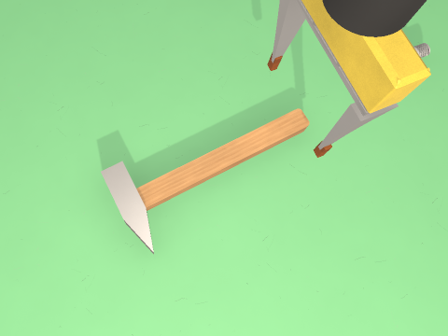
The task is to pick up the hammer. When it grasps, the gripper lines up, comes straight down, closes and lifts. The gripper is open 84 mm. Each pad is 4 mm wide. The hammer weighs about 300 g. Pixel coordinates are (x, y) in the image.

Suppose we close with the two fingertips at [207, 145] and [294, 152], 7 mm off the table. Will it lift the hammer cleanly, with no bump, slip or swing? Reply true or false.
false
